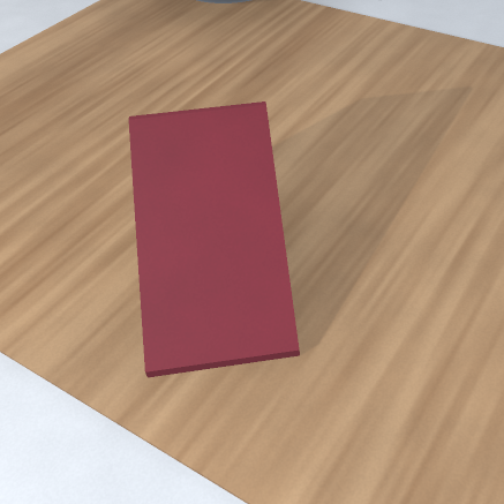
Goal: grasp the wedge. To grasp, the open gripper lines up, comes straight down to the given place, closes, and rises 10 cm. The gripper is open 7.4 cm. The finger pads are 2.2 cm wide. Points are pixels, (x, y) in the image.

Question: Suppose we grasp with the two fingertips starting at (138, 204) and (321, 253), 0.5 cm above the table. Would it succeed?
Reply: Yes
